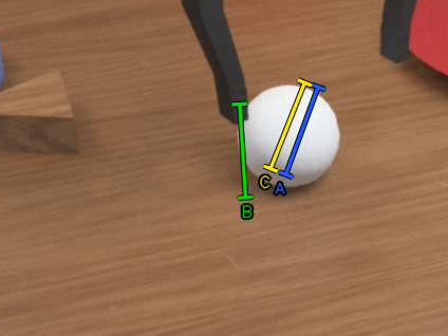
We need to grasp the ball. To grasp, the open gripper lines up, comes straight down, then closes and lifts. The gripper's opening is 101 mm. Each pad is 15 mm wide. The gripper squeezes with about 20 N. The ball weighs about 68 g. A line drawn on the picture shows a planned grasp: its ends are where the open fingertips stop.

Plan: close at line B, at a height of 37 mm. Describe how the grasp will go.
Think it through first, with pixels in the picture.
Open fingertips: (239, 104) and (245, 197)
Way in: clear.
The fingers overlap it by 15 mm from their tips.
They only catch its edge, so the first finger pushes it aside.
Answer: A finger catches its edge, and pushes it aside.
